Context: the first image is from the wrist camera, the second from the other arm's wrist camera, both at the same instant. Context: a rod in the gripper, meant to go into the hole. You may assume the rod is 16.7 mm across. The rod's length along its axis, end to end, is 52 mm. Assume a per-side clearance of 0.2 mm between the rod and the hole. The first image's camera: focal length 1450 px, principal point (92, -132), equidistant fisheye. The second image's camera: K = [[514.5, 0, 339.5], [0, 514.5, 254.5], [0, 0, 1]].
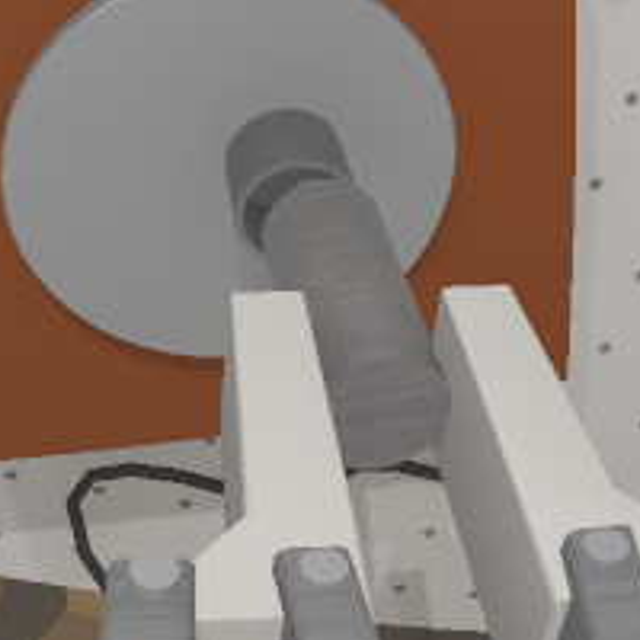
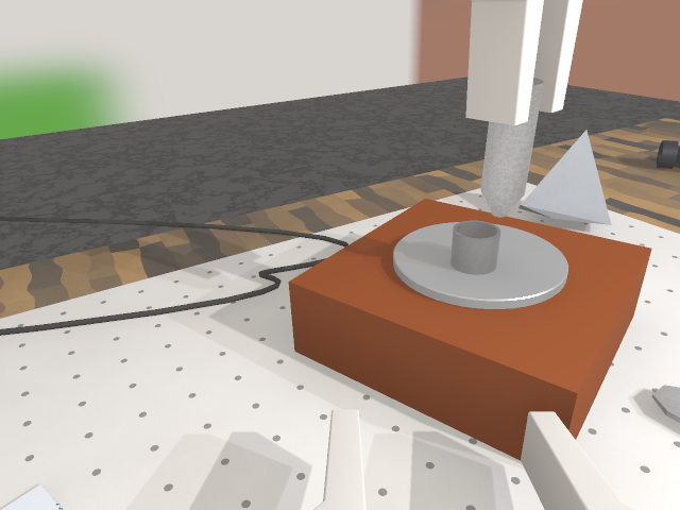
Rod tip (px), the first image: (310, 195)
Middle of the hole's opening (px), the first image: (297, 214)
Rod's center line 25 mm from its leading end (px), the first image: (341, 289)
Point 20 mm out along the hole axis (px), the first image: (316, 289)
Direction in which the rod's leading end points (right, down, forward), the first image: [-0.03, -0.29, 0.96]
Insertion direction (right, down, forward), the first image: [-0.01, -0.33, 0.95]
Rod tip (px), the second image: (499, 214)
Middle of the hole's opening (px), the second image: (476, 229)
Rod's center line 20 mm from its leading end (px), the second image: (506, 166)
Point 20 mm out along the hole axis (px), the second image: (481, 184)
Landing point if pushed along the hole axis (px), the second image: (496, 235)
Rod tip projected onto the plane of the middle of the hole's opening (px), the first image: (301, 162)
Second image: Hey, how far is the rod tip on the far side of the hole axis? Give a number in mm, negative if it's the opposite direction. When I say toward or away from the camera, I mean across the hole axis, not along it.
-4.5
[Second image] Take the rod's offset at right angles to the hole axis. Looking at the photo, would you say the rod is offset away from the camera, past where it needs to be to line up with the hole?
No
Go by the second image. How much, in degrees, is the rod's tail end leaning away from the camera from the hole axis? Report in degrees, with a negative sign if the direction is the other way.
-2
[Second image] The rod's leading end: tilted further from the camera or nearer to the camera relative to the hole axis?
Further
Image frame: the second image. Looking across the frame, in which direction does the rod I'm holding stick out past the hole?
To the right.
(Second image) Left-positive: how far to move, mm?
8.2 mm
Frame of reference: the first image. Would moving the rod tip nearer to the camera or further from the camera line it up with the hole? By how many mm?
Further, 9.0 mm
